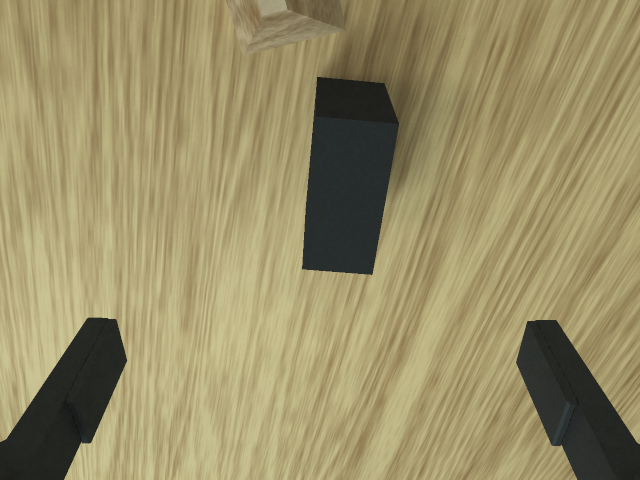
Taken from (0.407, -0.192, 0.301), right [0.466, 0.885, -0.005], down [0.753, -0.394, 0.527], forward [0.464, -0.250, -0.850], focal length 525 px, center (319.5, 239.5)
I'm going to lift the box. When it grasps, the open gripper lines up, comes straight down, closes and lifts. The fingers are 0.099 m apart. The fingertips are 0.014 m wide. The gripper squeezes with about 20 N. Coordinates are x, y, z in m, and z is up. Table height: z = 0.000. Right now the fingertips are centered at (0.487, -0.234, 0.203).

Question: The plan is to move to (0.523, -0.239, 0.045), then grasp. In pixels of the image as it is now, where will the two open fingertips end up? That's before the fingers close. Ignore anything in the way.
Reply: (253, 183) and (437, 184)

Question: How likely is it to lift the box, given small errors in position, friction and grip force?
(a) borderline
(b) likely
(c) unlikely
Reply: b

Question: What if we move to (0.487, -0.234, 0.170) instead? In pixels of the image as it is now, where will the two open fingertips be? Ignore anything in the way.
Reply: (158, 263) and (485, 264)

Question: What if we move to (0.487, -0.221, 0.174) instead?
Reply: (192, 254) and (533, 256)

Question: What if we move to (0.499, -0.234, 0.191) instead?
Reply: (165, 339) and (519, 341)

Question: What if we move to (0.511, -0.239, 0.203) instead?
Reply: (166, 405) and (529, 407)

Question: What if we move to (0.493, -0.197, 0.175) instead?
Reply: (275, 239) and (625, 240)

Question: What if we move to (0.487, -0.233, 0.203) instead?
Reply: (126, 337) and (525, 339)

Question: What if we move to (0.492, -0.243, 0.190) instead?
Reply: (126, 329) and (481, 331)
